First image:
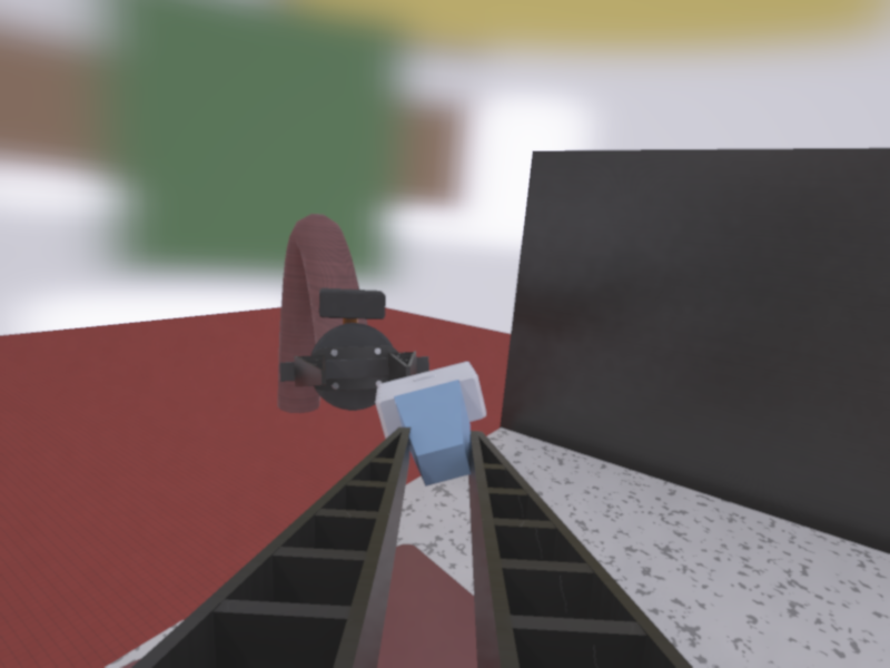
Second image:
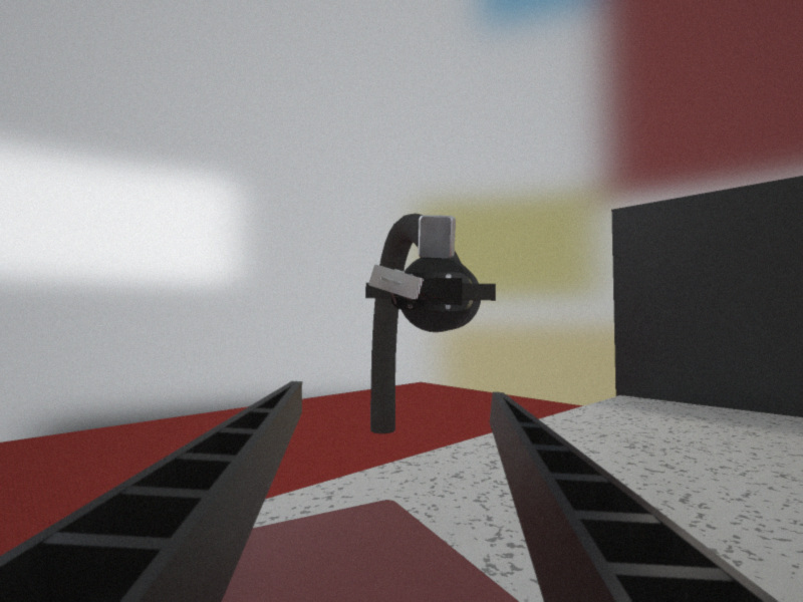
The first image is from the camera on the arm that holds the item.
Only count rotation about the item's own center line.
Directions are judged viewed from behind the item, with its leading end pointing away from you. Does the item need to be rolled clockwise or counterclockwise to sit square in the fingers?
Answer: clockwise
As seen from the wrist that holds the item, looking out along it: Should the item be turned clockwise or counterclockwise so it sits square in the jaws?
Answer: clockwise
